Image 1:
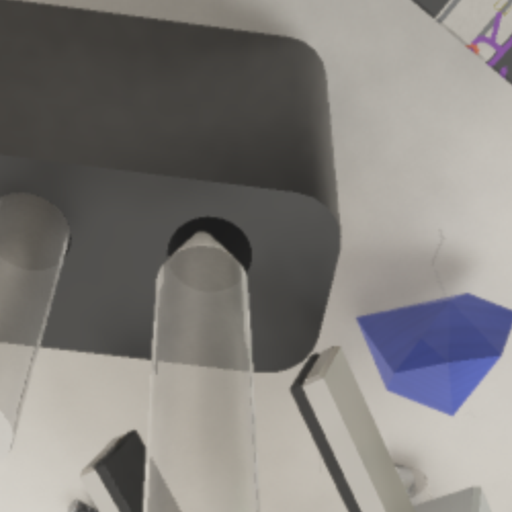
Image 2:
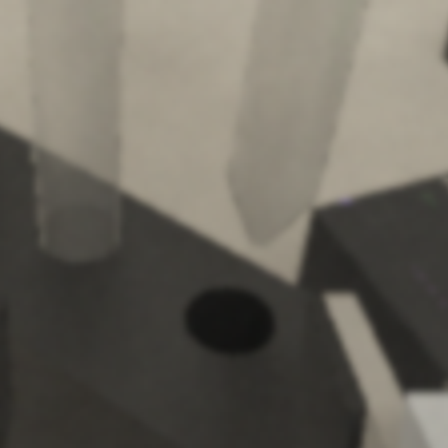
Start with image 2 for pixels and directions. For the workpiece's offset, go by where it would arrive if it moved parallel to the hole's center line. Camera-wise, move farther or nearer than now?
Nearer

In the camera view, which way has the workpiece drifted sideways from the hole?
To the right

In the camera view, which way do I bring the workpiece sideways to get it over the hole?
To the left

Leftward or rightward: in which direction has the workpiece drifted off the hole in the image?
Rightward

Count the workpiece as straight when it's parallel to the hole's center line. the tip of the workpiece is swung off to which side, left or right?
left

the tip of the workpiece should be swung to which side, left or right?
right
